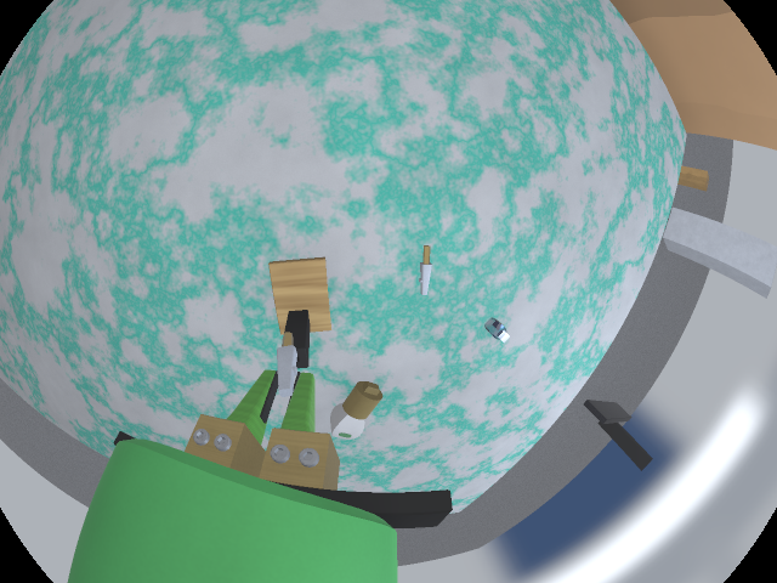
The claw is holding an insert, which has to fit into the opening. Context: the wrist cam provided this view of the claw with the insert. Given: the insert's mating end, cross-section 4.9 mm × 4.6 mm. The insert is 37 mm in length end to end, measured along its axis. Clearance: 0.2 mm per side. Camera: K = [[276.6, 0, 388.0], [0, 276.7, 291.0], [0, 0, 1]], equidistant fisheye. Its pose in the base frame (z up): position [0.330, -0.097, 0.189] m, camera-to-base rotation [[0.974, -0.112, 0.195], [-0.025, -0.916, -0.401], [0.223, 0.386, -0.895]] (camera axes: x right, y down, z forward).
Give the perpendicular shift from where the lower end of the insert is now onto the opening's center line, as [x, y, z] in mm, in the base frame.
[-4.0, -28.6, 0.0]
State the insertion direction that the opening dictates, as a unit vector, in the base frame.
[0.00, 0.00, -1.00]
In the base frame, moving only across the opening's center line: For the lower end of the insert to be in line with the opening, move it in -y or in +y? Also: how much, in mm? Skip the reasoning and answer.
-y, 28.6 mm
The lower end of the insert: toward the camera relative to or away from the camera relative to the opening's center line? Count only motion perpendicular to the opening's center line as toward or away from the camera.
toward
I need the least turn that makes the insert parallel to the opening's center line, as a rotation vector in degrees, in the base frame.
[0, -3, 0]
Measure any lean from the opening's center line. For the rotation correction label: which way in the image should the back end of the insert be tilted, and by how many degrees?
Left, 3.1°
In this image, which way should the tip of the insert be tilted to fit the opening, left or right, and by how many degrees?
Right, 3.1 degrees
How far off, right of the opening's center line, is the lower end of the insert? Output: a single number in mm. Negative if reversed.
-4.9
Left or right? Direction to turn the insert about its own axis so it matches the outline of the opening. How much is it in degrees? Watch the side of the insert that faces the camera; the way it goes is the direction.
Can't tell exactly from this view: somewhere between 31.0° left and 11.0° right. A closer look or another angle would help.
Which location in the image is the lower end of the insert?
(288, 336)
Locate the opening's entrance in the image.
(294, 359)
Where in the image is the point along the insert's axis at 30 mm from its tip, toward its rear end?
(286, 379)
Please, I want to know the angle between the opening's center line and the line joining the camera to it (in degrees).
36.9°
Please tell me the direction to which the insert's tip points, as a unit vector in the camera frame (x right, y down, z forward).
[-0.28, -0.38, 0.88]
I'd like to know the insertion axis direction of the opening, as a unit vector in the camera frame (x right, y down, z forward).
[-0.22, -0.39, 0.89]
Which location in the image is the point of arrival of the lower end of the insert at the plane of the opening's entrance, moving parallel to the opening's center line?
(292, 314)
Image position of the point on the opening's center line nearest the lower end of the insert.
(292, 384)
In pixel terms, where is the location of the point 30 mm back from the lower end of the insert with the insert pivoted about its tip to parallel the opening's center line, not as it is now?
(281, 379)
